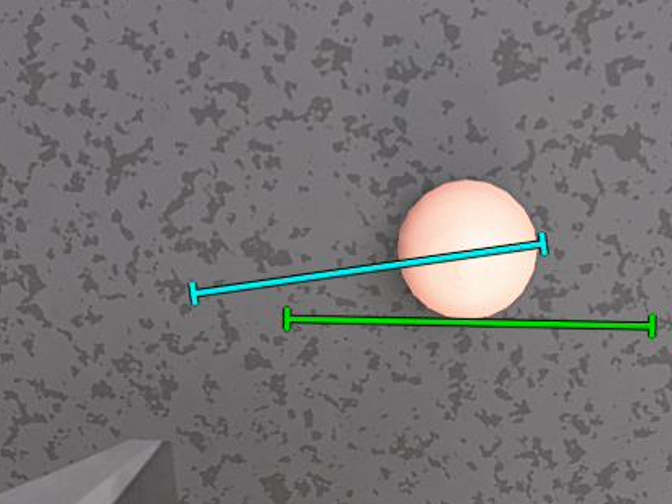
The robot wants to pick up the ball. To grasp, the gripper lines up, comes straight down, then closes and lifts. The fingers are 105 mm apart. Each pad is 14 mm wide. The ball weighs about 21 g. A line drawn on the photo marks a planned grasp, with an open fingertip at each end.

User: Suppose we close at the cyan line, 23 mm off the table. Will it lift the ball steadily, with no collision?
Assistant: Yes.
